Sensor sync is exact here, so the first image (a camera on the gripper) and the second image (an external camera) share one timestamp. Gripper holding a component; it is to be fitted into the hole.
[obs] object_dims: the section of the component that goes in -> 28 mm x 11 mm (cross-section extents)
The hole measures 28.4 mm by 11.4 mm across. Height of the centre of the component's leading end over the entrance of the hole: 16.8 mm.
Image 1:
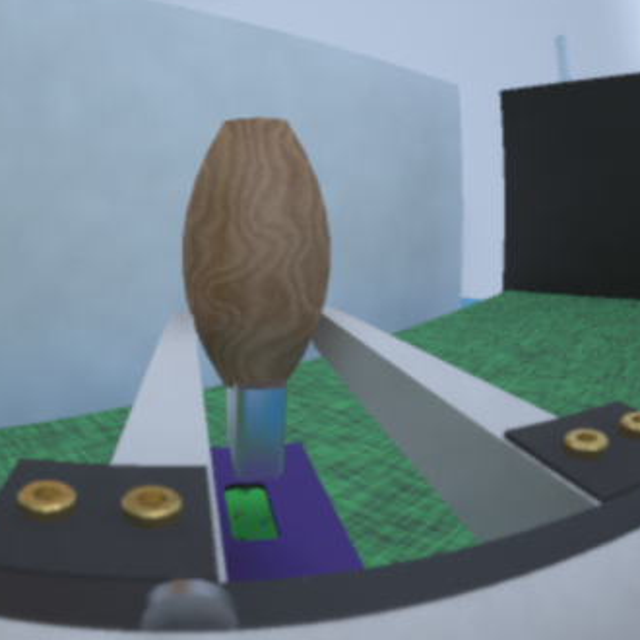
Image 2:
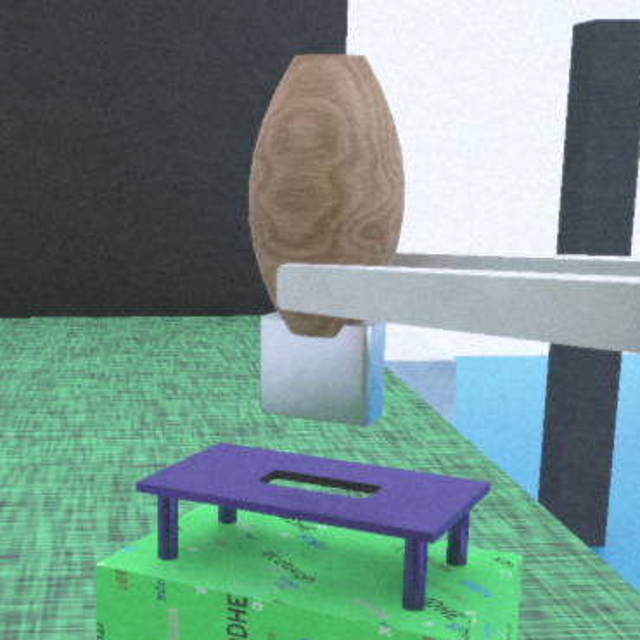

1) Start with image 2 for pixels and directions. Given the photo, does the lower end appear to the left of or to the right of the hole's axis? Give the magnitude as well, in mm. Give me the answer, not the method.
Left, 0.2 mm
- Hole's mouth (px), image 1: (250, 509)
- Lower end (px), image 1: (252, 453)
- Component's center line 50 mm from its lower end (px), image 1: (256, 255)
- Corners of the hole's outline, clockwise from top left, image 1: (223, 483), (264, 481), (281, 538), (232, 541)
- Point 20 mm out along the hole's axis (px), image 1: (252, 442)
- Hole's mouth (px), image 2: (319, 483)
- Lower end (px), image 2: (320, 415)
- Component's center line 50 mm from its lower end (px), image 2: (326, 198)
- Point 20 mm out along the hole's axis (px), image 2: (321, 401)
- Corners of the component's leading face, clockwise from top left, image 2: (259, 412), (278, 404), (381, 417), (365, 426)
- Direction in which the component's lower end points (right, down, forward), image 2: [0.00, 0.97, 0.24]
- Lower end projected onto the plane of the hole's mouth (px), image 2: (318, 483)
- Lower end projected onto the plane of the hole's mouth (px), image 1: (250, 508)
